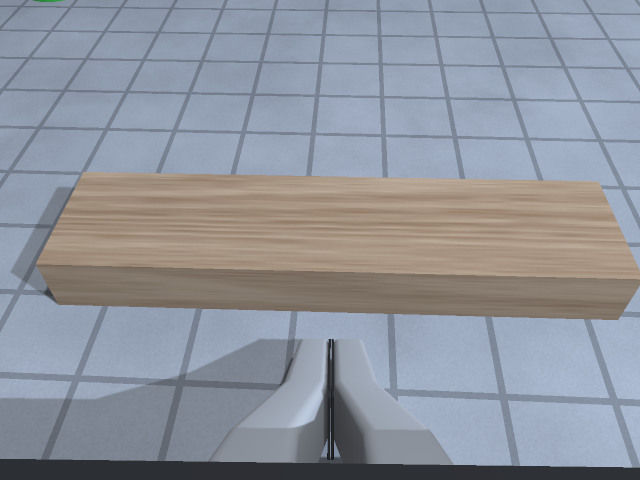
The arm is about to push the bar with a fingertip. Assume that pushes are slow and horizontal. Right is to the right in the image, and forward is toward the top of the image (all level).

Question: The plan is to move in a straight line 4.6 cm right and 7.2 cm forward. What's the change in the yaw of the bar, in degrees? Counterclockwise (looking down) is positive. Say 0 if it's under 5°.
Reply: 30
